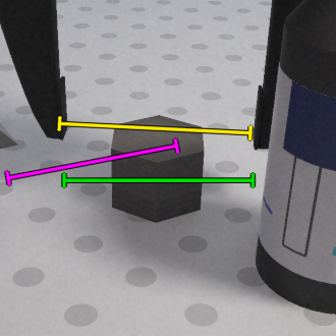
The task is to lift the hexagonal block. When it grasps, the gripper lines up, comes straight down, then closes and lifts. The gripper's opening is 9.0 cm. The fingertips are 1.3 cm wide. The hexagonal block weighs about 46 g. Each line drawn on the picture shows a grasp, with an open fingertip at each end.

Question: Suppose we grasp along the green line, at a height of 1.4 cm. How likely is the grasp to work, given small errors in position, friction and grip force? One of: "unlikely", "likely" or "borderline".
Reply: likely
